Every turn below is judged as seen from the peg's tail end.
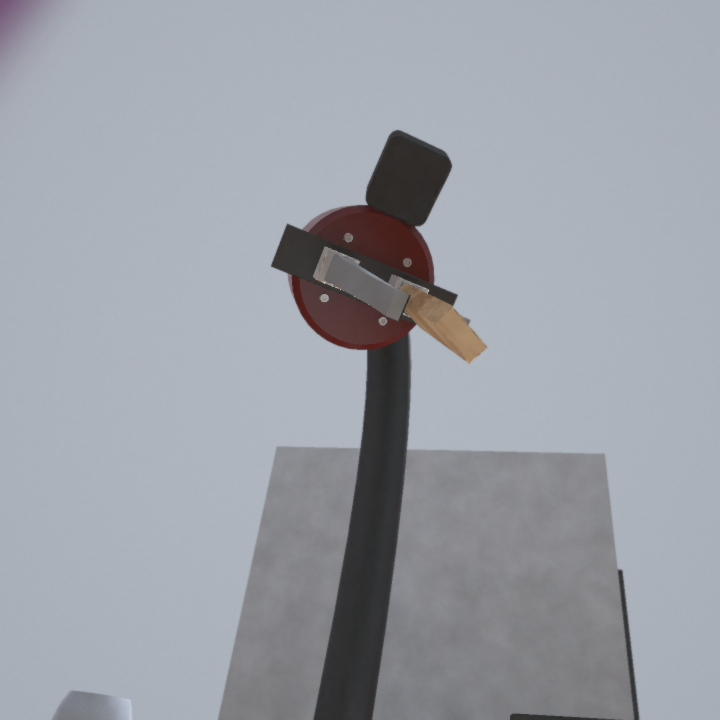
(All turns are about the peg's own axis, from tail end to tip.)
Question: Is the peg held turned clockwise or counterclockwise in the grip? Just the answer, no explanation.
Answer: counterclockwise
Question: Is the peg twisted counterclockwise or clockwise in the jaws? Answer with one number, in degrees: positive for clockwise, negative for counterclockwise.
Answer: -25.3
